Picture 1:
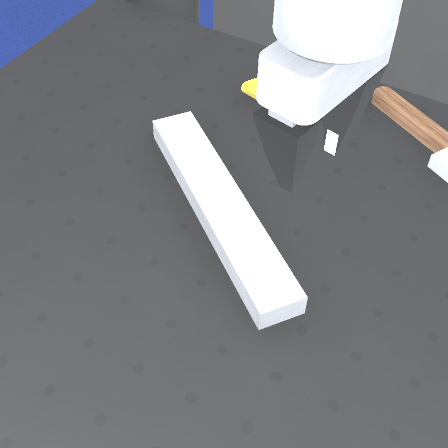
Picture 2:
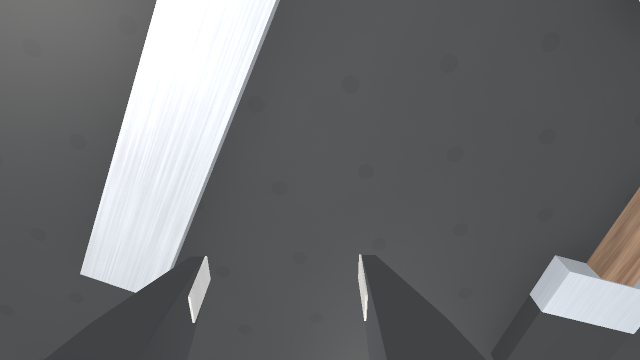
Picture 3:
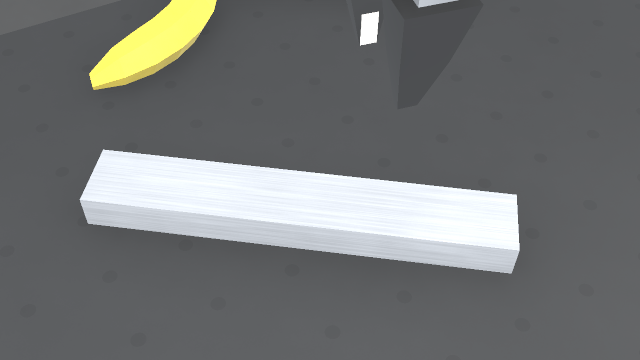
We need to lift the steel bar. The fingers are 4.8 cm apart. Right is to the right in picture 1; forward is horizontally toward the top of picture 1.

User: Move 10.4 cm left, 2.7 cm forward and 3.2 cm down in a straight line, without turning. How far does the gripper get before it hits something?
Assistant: All the way
